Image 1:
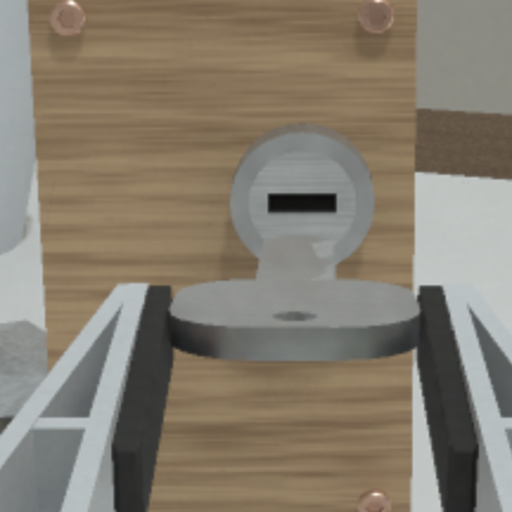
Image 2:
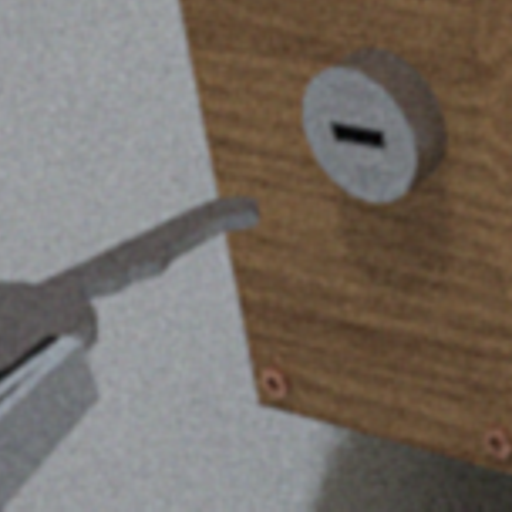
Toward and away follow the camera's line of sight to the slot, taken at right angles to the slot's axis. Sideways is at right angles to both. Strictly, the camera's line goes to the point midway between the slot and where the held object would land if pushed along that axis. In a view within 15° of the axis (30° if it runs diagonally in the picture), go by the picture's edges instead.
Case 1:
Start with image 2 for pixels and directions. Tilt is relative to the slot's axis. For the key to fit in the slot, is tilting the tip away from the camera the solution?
No
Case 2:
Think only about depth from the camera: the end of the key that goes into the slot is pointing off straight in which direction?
Away from the camera
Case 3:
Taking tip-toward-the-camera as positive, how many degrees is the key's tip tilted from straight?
-3 degrees
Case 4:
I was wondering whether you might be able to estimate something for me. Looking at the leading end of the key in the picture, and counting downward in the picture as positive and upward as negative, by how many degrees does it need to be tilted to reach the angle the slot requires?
-5°
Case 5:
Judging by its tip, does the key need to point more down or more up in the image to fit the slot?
up
